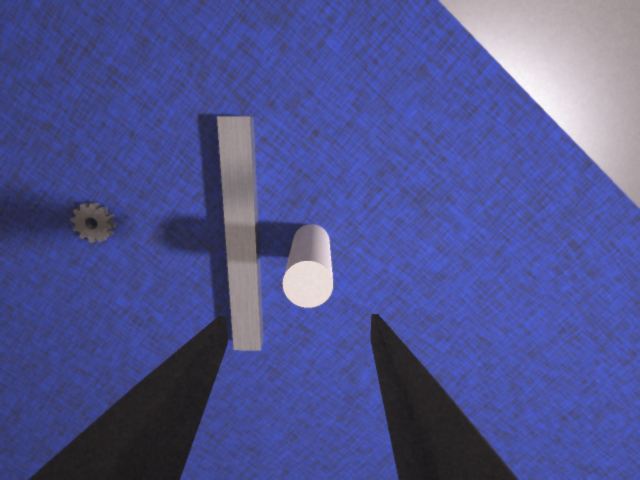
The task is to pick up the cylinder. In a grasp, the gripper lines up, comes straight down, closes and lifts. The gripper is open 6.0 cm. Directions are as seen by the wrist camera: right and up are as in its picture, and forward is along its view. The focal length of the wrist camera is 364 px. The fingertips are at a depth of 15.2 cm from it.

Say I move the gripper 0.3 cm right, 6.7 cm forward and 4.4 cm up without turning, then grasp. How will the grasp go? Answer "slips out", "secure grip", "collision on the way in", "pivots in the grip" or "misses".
misses

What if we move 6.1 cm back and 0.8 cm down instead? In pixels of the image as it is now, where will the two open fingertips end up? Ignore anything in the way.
(165, 420) and (404, 417)

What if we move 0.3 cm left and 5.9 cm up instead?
(219, 187) and (362, 184)

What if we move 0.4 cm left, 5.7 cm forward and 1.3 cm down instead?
(245, 327) and (349, 325)

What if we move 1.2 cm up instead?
(227, 299) and (370, 297)
